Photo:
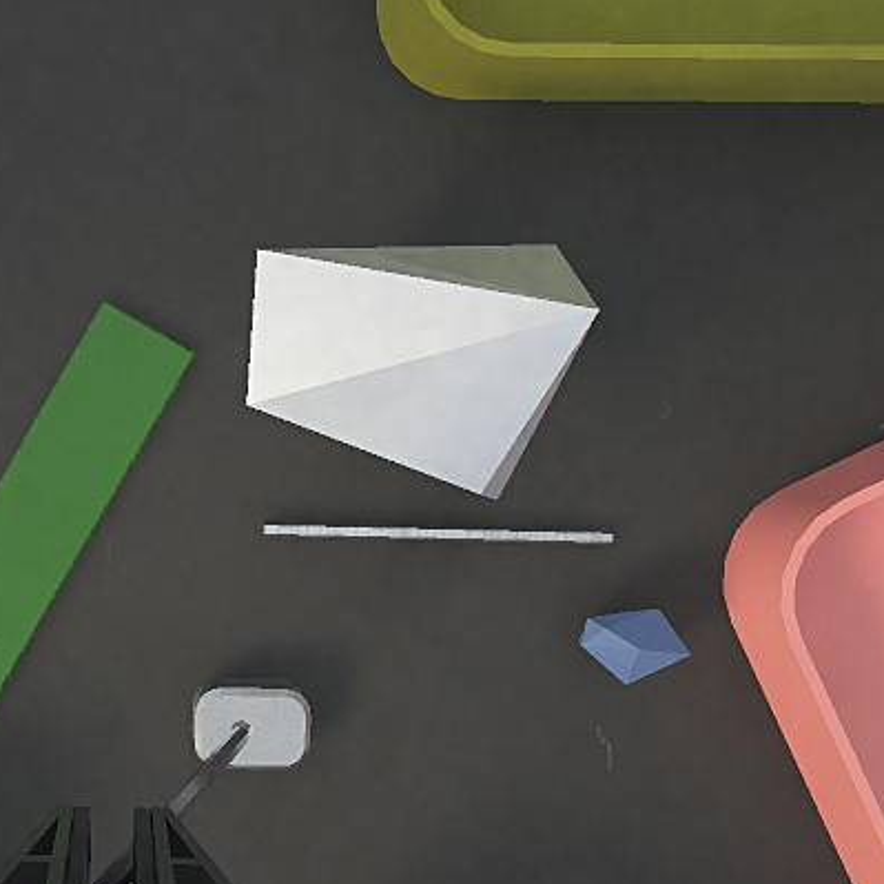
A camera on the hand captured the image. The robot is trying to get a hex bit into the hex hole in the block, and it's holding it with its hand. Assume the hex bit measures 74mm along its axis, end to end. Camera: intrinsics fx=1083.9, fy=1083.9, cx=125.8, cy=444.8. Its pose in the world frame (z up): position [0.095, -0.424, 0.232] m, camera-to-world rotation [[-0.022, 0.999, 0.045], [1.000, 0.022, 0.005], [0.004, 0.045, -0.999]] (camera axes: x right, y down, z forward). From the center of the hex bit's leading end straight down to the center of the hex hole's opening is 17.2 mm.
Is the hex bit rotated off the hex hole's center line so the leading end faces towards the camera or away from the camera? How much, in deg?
away, 8 degrees

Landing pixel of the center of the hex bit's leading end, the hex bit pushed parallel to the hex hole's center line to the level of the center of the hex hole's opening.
(231, 709)

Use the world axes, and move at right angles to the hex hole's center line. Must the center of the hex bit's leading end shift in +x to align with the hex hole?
yes

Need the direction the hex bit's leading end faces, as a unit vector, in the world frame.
[0.00, 0.35, -0.94]

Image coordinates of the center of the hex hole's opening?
(241, 731)

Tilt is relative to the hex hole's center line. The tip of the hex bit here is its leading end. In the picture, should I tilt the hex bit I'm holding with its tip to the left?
Yes

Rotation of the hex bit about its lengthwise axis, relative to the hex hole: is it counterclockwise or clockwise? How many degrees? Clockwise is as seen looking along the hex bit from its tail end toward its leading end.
Unclear from this view: somewhere between 18 degrees clockwise and 13 degrees counterclockwise. I'd look again from closer, or from another side.

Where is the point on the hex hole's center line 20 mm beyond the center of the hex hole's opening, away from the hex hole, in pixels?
(253, 763)

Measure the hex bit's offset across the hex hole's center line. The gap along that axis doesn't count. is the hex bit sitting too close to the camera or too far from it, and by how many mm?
too close to the camera, 5 mm

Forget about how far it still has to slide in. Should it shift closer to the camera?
No

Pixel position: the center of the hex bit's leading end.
(241, 734)

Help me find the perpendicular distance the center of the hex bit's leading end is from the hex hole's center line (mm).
5 mm
